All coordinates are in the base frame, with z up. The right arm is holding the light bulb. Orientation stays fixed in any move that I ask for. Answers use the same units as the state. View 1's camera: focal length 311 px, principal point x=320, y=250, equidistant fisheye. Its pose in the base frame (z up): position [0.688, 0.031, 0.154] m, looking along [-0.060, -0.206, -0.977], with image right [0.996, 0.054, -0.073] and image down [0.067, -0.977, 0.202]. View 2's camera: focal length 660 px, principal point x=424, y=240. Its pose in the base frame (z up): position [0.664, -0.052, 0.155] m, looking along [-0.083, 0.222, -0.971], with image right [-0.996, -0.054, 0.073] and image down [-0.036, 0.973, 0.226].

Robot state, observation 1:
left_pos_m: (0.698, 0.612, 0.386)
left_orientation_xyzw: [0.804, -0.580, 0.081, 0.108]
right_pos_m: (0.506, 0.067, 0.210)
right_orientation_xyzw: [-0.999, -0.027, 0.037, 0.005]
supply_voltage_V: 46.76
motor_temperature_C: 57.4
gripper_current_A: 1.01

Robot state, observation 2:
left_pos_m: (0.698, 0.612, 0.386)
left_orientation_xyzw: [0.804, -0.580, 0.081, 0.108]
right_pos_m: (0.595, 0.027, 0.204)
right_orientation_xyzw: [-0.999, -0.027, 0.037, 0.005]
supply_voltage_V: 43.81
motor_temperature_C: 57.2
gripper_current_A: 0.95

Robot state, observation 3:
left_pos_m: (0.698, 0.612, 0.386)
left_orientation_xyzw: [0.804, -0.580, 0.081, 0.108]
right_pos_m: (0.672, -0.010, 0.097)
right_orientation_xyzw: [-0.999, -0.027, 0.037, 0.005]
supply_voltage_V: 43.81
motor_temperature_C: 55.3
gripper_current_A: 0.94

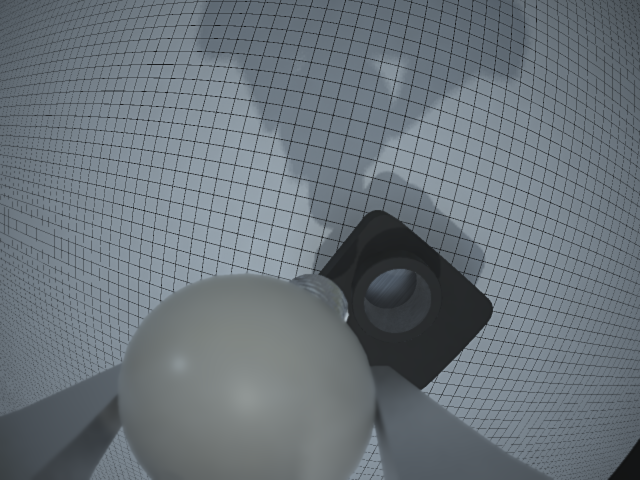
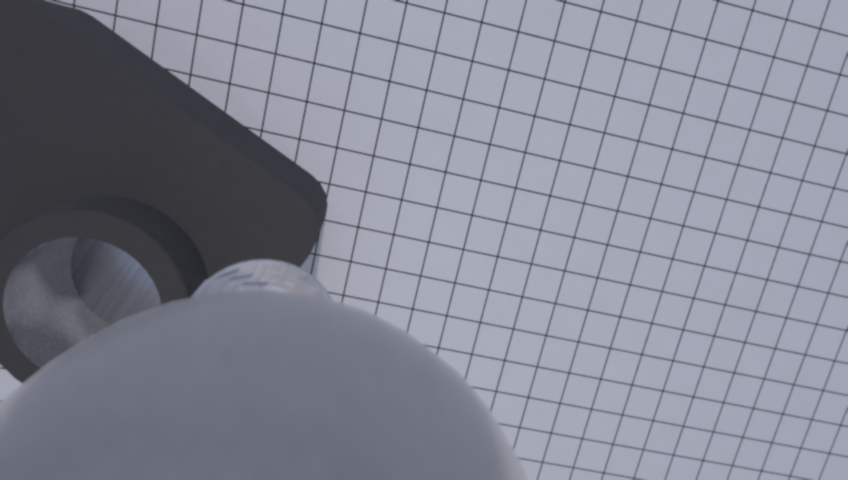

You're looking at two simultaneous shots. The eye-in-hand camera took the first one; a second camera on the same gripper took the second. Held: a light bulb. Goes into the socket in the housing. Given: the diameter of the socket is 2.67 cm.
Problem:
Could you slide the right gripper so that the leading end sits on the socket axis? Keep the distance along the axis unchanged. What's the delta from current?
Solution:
(0.032, 0.001, 0.000)
